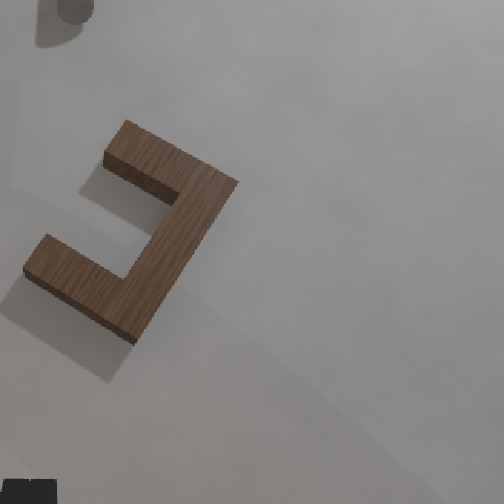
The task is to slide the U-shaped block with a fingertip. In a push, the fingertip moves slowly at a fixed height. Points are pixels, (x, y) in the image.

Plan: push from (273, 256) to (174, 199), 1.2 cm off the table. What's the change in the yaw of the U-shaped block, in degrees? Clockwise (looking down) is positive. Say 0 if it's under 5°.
-24
